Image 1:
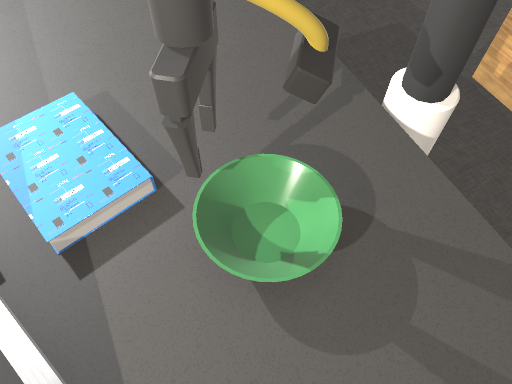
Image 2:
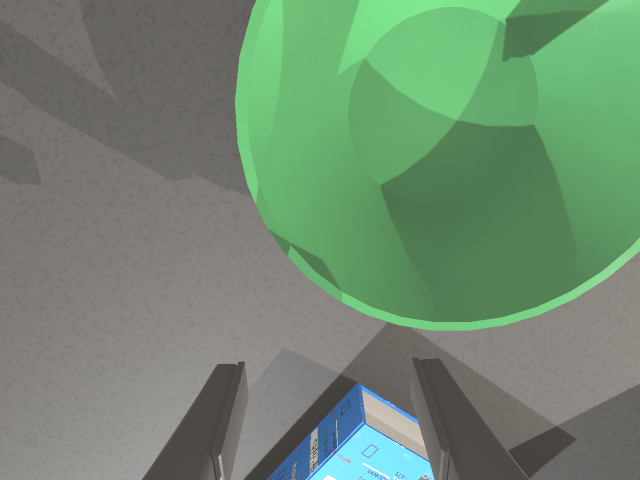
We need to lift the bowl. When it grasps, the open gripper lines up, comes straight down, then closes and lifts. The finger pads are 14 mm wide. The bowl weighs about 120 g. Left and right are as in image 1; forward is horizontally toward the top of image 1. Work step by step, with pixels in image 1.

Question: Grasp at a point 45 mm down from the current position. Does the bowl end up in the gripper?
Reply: Open fingertips: (200, 196) and (211, 158)
Their height above the table: 19 mm
Way in: a finger hits the bowl at (204, 184).
Answer: No.
